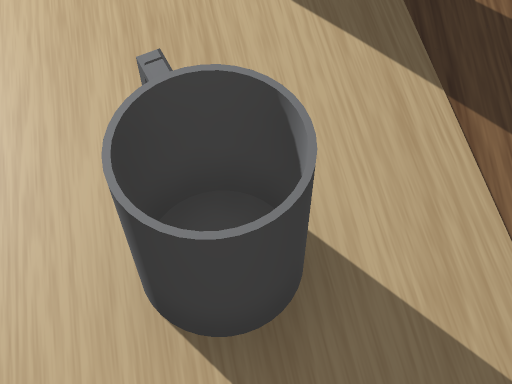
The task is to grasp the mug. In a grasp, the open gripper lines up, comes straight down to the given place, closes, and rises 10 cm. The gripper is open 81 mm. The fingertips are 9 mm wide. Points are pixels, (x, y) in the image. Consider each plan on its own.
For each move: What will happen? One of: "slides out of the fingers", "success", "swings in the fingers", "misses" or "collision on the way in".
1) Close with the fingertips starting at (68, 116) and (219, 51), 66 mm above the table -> success
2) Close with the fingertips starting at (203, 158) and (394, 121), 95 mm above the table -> success
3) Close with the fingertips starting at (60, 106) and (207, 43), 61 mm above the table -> misses
